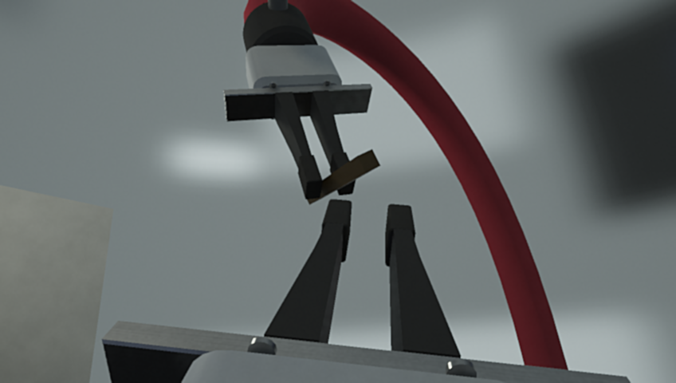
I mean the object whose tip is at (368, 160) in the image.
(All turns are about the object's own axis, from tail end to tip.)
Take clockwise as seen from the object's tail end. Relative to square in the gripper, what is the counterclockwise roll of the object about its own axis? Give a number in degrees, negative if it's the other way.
-19.1
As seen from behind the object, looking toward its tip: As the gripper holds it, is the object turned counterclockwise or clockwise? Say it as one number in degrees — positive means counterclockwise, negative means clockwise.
-19.1
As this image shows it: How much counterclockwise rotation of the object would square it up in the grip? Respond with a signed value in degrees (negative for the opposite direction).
-19.1
